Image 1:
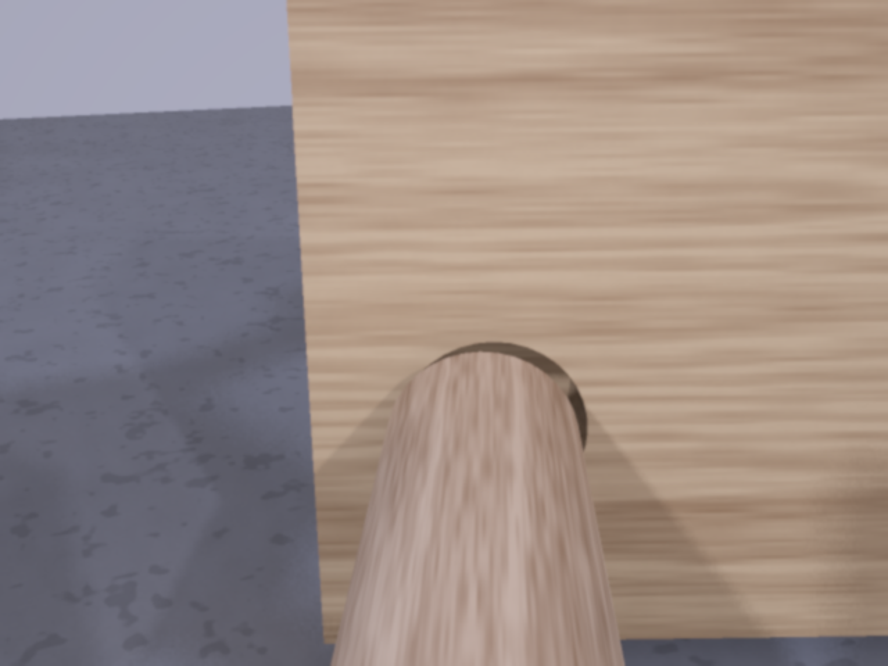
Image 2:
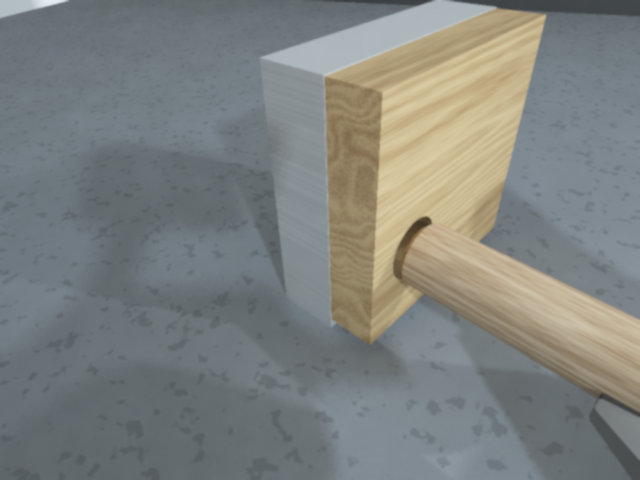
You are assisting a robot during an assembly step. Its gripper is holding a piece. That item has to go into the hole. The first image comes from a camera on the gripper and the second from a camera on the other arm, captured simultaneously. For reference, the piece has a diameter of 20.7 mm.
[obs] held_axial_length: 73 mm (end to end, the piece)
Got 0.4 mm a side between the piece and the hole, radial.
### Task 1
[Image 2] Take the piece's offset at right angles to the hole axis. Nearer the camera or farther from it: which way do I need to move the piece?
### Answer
Farther from it.
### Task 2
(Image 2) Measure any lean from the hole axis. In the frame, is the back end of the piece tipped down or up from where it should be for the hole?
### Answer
down
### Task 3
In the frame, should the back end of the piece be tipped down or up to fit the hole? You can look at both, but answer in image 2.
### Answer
up
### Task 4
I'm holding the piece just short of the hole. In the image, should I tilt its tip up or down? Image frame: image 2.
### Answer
Down
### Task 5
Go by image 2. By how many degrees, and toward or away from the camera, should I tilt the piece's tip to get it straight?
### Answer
2.4 degrees, toward the camera.
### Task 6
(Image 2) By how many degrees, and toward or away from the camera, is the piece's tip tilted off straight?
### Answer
2.4 degrees, away from the camera.
